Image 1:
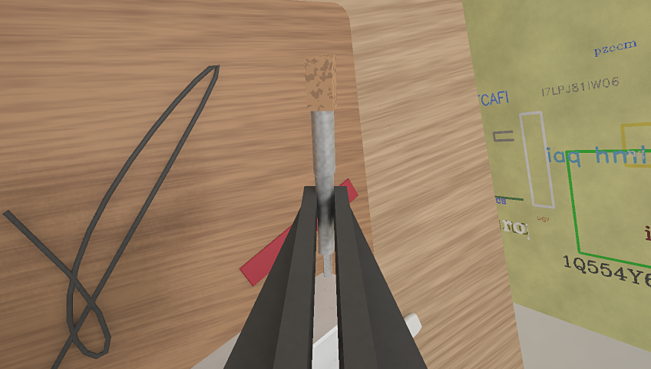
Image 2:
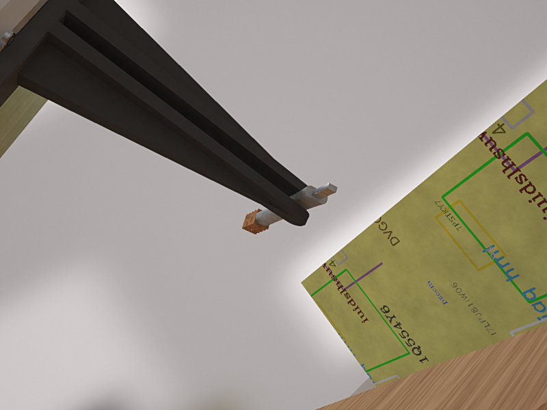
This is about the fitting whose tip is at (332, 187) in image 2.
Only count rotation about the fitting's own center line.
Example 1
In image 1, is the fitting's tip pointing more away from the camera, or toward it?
away
